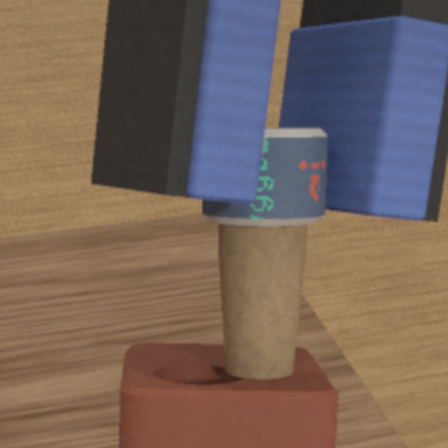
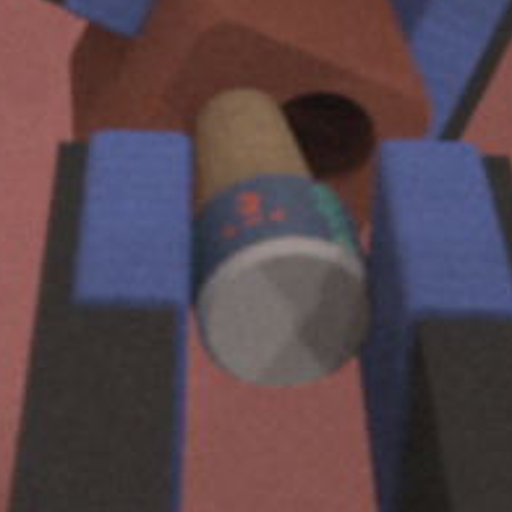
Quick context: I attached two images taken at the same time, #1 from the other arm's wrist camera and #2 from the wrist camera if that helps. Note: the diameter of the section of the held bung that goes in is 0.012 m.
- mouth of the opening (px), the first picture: (198,374)
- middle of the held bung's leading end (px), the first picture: (259,371)
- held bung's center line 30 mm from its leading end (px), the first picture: (264,155)
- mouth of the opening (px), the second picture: (316,143)
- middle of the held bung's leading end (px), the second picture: (239,127)
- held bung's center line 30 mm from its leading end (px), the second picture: (282,298)
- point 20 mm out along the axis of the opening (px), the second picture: (347,251)
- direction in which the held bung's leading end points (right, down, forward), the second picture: [-0.09, -0.46, 0.88]
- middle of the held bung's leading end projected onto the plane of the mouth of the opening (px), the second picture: (239,126)
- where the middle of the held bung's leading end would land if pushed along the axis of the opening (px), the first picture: (258,373)
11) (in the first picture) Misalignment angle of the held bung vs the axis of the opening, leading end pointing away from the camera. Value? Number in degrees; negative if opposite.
1
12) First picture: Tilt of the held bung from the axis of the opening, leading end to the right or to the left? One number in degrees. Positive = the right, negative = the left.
1
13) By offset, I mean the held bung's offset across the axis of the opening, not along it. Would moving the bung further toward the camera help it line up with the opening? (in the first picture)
Yes
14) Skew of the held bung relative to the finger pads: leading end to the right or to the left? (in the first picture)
right
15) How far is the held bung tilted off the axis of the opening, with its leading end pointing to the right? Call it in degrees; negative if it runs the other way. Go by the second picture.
-1
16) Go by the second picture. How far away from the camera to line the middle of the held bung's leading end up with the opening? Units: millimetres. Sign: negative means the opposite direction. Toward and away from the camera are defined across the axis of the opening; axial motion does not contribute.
4.4
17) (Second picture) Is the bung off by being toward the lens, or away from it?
Toward the lens, 4.4 mm.
